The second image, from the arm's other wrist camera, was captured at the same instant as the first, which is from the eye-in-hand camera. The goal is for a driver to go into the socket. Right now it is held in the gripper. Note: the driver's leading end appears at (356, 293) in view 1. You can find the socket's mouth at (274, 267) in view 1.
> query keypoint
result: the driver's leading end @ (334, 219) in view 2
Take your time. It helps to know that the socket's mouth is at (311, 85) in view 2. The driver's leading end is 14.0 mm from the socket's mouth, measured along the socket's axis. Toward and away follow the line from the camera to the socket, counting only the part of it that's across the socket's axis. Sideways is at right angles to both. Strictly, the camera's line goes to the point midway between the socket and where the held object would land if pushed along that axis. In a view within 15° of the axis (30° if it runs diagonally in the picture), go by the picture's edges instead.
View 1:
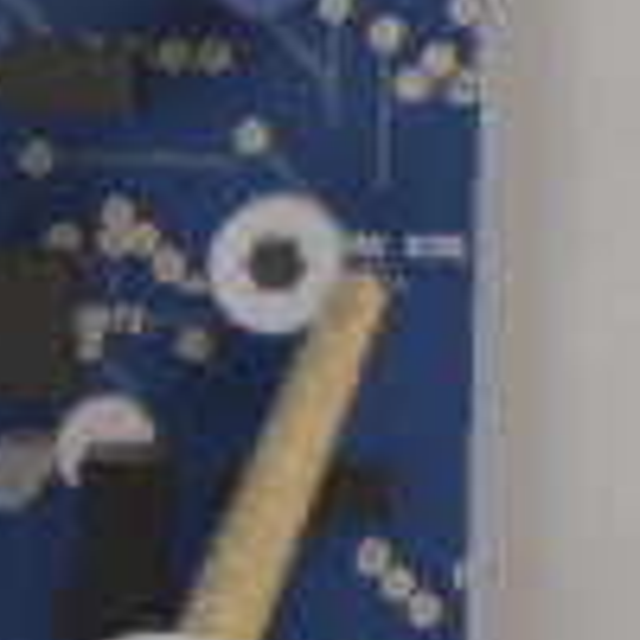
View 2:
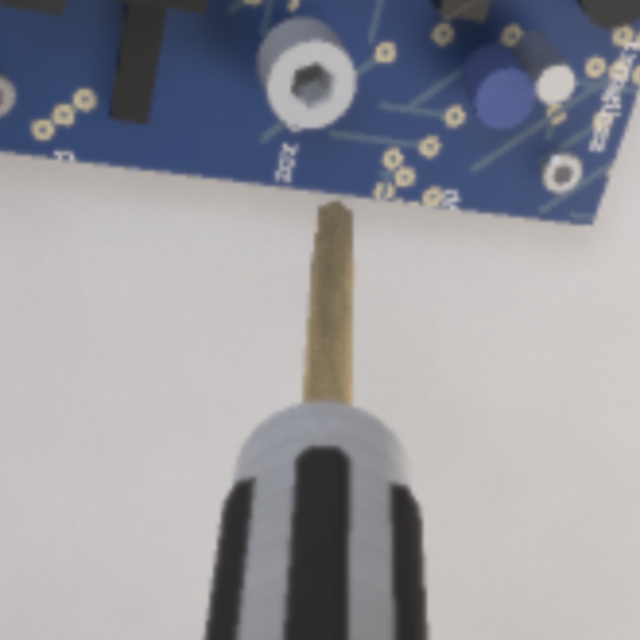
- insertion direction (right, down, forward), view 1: [-0.10, 0.02, 0.99]
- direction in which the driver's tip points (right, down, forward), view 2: [0.00, -0.57, 0.82]

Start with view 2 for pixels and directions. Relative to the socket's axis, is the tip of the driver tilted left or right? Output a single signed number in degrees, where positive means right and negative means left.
8
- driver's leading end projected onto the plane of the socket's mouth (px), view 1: (363, 265)
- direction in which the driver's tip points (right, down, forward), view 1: [0.02, -0.24, 0.97]
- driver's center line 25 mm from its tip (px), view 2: (329, 333)
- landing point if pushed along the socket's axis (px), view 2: (301, 143)

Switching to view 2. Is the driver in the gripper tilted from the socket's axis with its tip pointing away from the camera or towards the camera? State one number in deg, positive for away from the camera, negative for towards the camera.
14

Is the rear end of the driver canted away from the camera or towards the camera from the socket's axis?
towards
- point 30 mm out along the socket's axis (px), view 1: (239, 336)

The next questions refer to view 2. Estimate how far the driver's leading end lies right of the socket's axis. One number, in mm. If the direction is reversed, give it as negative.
-2.9

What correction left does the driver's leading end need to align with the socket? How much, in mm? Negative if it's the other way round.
-2.9
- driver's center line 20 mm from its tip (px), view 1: (294, 446)
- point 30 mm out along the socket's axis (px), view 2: (393, 256)

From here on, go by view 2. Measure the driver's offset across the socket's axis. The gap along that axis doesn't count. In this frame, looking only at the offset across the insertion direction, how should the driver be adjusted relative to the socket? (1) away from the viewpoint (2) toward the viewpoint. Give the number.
2

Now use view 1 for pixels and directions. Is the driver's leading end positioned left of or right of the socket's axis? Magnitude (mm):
5.3 mm right

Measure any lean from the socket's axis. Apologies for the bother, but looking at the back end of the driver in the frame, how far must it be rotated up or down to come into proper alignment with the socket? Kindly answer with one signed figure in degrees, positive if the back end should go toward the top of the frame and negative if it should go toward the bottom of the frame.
+15°

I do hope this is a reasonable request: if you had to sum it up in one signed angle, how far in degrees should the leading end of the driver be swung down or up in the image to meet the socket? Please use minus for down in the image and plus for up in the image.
-15°
